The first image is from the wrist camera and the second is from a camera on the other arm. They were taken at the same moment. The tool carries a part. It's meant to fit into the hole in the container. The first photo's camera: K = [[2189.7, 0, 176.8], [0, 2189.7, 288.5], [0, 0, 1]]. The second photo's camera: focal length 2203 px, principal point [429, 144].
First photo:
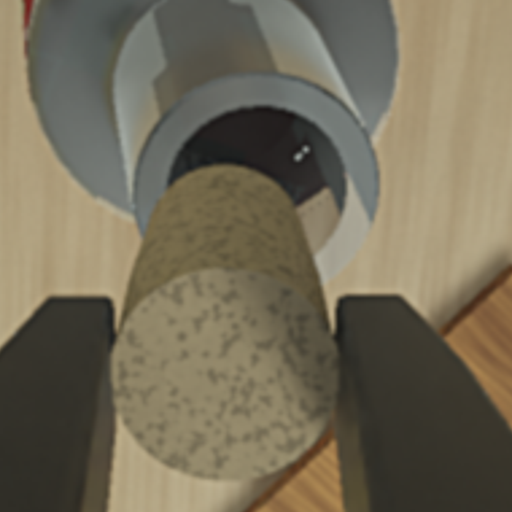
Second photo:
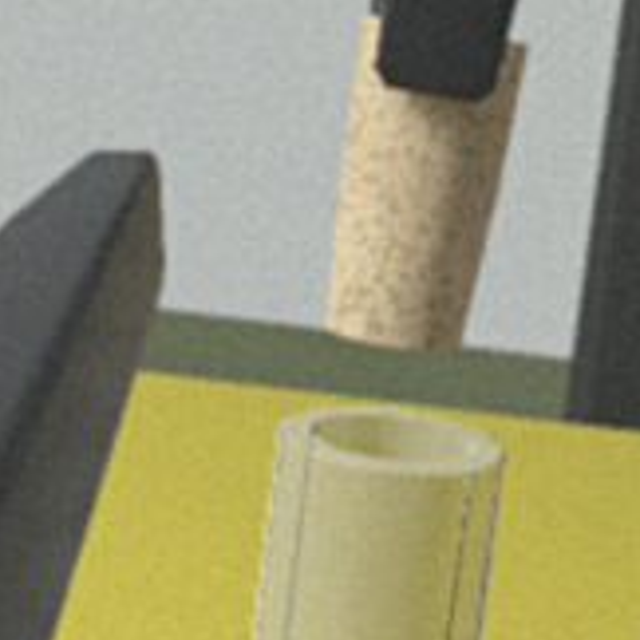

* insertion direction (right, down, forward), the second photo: [-0.13, 0.98, 0.13]
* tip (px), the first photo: [224, 241]
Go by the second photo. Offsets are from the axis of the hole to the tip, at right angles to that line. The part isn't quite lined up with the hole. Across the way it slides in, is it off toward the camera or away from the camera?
away
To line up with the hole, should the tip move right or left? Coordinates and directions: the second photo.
right
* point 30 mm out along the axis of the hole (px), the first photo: [294, 307]
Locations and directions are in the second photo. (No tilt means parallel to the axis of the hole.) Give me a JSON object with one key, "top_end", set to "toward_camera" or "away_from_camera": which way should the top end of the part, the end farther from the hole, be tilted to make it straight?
{"top_end": "toward_camera"}
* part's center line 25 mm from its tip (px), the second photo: [431, 118]
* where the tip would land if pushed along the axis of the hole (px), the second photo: [381, 426]
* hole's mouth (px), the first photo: [256, 192]
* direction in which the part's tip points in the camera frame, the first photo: [0.02, -0.34, 0.94]
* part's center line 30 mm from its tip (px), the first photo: [225, 354]
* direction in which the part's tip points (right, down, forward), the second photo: [-0.17, 0.98, 0.03]
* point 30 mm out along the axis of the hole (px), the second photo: [428, 171]
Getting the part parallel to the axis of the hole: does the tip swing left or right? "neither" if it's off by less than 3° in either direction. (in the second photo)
neither
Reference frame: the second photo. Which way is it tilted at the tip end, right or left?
left
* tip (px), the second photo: [393, 338]
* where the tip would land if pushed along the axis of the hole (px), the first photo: [214, 204]
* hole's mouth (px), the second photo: [393, 437]
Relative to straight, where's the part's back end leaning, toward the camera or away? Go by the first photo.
It's leaning toward the camera.
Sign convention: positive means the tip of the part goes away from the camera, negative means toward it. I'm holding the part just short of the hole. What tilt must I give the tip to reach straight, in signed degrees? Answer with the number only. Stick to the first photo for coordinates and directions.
-4
